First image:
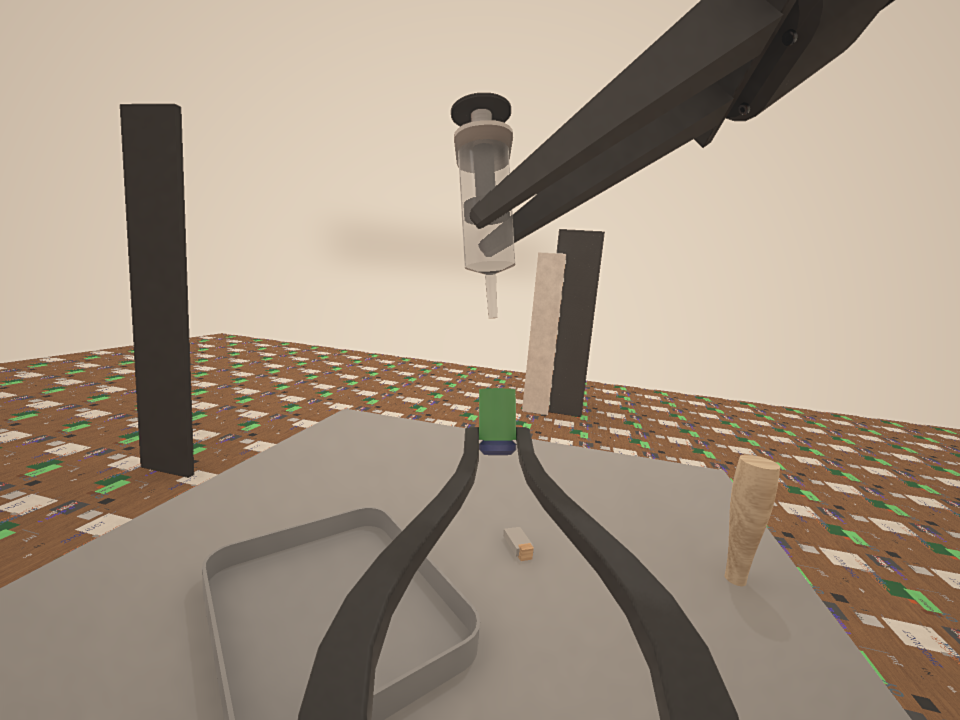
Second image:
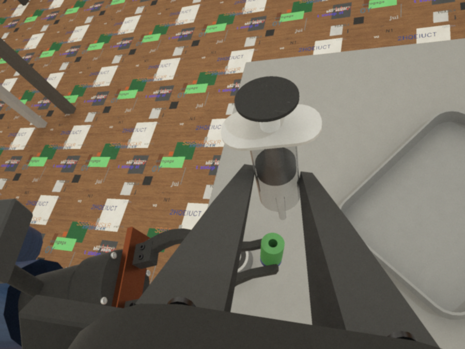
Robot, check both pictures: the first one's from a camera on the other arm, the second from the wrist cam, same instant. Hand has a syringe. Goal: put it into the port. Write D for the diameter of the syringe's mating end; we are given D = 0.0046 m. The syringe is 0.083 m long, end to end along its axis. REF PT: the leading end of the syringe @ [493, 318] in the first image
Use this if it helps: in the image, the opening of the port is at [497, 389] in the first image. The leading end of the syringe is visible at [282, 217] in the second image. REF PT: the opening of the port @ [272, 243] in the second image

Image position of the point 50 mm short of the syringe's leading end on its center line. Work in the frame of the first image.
[485, 193]
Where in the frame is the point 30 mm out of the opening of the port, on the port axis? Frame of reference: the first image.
[496, 312]
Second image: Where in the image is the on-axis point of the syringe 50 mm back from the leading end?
[274, 155]
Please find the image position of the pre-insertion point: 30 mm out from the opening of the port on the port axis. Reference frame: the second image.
[276, 218]
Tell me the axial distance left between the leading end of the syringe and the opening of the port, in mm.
28.6 mm
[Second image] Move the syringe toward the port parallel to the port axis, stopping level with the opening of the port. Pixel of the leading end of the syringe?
[279, 241]
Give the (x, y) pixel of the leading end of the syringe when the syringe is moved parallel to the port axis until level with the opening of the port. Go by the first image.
[493, 390]
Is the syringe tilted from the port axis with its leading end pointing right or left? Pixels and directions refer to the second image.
Right
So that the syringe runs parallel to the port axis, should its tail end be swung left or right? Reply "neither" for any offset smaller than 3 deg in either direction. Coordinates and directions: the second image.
Right
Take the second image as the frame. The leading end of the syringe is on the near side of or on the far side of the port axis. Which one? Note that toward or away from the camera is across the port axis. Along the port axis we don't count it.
Far side
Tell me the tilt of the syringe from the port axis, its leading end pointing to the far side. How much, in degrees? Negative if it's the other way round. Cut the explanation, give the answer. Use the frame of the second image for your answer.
-1.8
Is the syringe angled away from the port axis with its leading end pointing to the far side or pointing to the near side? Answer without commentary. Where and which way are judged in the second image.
Near side
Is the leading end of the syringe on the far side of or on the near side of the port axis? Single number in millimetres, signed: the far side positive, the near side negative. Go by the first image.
3.6
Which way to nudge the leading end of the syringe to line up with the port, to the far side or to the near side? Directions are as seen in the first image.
Near side
